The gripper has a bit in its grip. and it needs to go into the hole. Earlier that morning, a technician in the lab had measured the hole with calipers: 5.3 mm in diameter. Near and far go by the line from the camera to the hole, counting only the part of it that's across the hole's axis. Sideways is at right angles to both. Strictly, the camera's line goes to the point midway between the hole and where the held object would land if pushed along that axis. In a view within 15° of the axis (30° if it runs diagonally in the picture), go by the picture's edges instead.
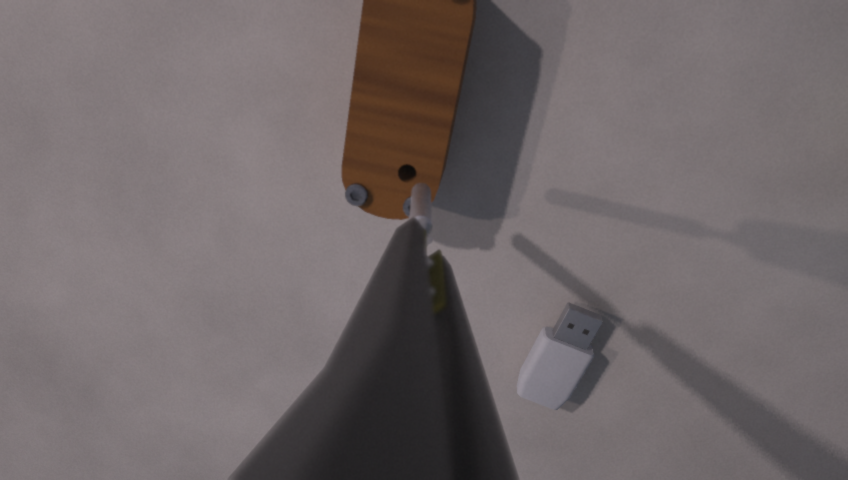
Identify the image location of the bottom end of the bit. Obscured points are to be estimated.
(421, 191)
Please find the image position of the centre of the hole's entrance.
(407, 173)
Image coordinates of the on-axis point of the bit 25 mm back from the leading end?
(420, 220)
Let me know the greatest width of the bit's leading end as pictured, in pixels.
15 px
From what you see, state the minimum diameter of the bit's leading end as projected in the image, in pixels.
15 px
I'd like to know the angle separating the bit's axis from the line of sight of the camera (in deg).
15°
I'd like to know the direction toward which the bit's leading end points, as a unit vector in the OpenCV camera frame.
[0.00, -0.33, 0.94]
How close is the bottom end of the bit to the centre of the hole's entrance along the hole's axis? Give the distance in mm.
9.4 mm
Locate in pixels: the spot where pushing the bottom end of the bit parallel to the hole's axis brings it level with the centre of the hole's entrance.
(425, 181)
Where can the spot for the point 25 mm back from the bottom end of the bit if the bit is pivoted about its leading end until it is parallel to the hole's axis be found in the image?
(407, 225)
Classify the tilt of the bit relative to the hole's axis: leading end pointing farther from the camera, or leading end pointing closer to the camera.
Farther
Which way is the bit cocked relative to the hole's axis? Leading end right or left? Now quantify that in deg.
Left, 5°
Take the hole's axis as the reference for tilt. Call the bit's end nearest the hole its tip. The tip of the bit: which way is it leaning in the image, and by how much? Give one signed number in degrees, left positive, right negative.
5°
